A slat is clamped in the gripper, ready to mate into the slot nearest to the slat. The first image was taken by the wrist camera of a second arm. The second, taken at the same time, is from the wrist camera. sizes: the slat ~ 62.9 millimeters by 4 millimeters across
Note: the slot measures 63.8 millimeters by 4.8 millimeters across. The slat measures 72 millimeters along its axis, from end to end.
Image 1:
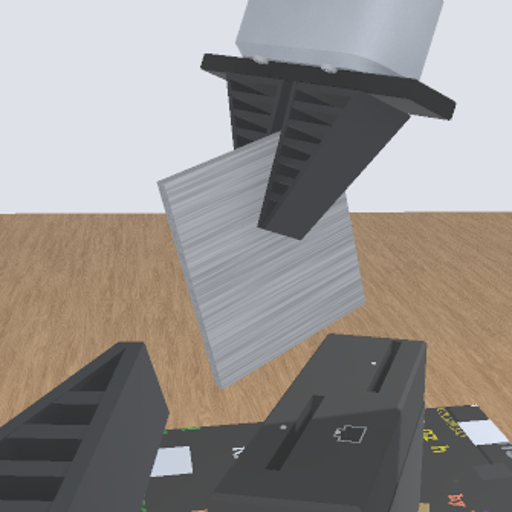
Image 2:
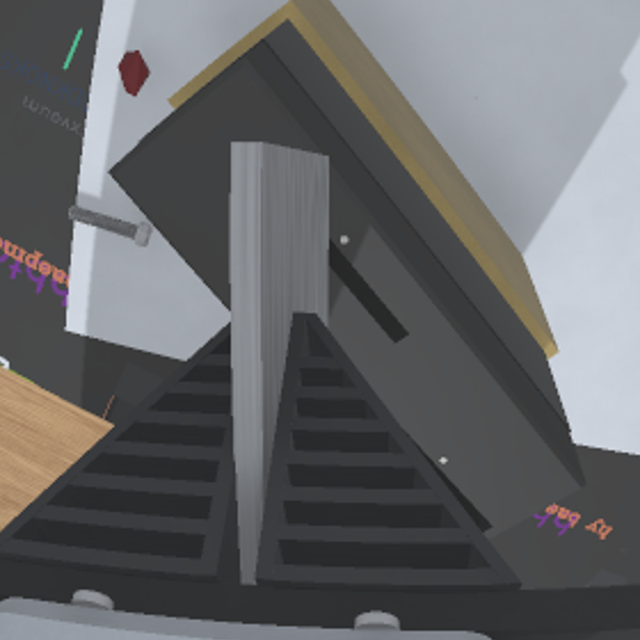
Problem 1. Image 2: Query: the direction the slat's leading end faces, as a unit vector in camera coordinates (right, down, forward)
[0.06, -0.09, 0.99]

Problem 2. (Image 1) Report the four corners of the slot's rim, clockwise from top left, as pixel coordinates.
[312, 395], [325, 396], [279, 470], [264, 469]

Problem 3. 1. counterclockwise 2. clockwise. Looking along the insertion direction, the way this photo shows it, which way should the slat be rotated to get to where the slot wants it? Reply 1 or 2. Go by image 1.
1

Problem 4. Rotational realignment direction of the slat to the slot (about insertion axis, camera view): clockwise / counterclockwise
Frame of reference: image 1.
counterclockwise

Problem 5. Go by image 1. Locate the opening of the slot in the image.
[297, 429]

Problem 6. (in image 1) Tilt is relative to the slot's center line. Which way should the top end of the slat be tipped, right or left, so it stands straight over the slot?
It should be tipped right.

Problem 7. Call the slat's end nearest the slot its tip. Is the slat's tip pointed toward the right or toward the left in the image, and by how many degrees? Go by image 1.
Toward the right, 12°

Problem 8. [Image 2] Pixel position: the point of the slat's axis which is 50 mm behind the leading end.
[276, 351]

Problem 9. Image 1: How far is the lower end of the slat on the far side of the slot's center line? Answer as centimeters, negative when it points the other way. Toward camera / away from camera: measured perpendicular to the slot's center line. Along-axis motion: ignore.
-0.06

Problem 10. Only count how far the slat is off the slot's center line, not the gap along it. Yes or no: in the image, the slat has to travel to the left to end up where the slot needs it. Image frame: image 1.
No

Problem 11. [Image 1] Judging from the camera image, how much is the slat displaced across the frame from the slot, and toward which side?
1.4 mm toward the left

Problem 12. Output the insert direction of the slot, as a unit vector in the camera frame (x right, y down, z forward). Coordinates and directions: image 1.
[-0.06, 0.97, 0.25]

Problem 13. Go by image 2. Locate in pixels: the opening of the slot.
[328, 250]

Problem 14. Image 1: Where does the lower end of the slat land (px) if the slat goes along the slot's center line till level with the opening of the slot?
[293, 429]

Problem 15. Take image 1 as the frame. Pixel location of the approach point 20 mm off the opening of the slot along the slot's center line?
[298, 376]

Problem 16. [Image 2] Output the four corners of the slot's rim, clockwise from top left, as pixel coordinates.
[241, 160], [255, 148], [409, 334], [395, 343]

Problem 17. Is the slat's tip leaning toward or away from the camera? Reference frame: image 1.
It's leaning away from the camera.

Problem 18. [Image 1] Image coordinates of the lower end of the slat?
[295, 342]

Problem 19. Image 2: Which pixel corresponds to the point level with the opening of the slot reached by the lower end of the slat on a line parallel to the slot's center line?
[329, 245]

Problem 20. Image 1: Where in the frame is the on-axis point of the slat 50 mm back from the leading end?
[264, 210]

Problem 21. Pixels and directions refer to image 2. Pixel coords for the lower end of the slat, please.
[319, 302]

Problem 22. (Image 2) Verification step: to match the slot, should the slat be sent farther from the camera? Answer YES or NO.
YES
